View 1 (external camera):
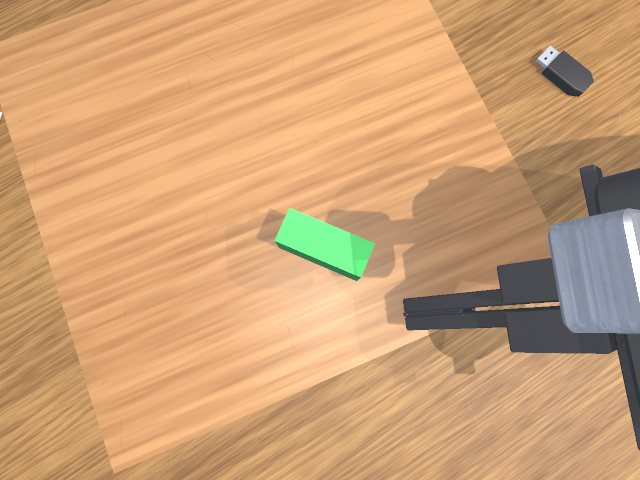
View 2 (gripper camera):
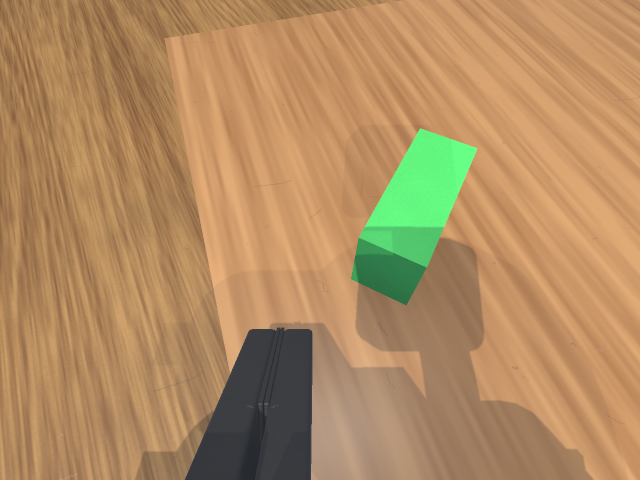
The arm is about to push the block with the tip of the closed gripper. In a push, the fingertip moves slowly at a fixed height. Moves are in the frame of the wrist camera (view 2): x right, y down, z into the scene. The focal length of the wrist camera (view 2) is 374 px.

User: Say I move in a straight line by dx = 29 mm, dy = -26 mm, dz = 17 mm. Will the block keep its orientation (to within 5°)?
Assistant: Yes

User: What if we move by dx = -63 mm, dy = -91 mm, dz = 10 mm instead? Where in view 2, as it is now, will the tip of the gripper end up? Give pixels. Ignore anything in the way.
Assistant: (90, 63)

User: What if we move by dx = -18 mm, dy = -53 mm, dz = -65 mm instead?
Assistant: (84, 78)

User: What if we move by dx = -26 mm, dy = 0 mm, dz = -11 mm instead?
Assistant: (181, 362)
